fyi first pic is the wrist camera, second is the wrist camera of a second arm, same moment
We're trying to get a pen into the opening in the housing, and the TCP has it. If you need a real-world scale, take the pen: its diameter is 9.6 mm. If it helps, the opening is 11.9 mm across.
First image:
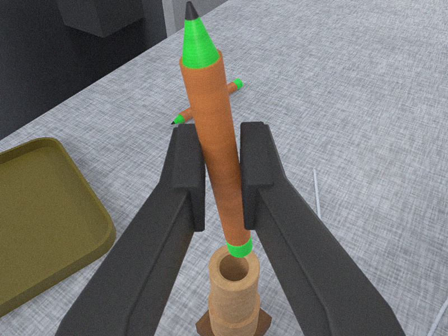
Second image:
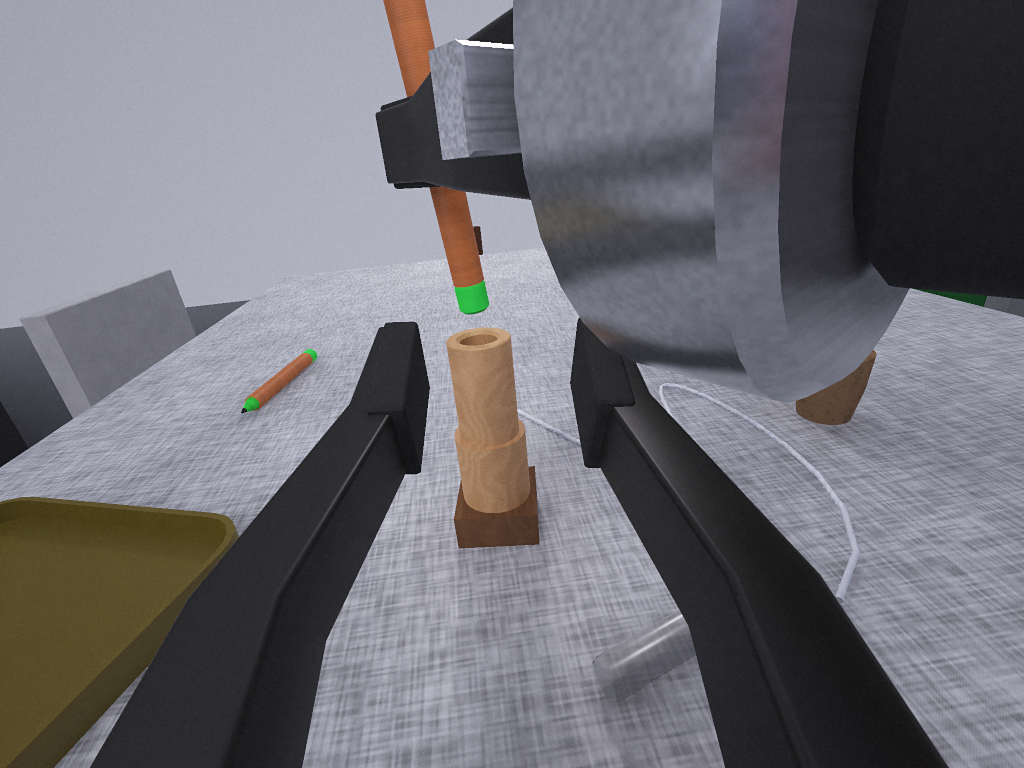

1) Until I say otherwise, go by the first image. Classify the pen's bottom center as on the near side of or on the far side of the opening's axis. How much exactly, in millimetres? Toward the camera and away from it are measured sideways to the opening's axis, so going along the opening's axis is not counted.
far side, 3.6 mm
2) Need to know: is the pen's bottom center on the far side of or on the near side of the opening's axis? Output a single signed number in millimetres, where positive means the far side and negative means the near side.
3.6
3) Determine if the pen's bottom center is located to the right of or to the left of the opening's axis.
right
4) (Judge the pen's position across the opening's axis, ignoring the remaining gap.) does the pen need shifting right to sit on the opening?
no
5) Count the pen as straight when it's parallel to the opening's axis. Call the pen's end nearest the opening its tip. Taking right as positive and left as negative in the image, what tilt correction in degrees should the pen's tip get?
-7°
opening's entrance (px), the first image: (234, 265)
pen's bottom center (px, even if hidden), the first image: (240, 247)
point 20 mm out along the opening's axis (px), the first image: (234, 238)
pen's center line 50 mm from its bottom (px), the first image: (220, 155)
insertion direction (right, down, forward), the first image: [0.01, 0.69, 0.72]
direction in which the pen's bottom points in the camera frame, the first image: [0.14, 0.68, 0.72]
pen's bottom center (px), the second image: (475, 309)
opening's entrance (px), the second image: (478, 337)
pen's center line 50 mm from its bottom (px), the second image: (434, 133)
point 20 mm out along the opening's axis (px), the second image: (470, 273)
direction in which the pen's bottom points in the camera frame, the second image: [0.18, 0.85, 0.49]
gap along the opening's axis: 7.8 mm
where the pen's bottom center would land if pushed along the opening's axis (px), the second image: (478, 333)
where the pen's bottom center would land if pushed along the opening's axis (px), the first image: (240, 257)
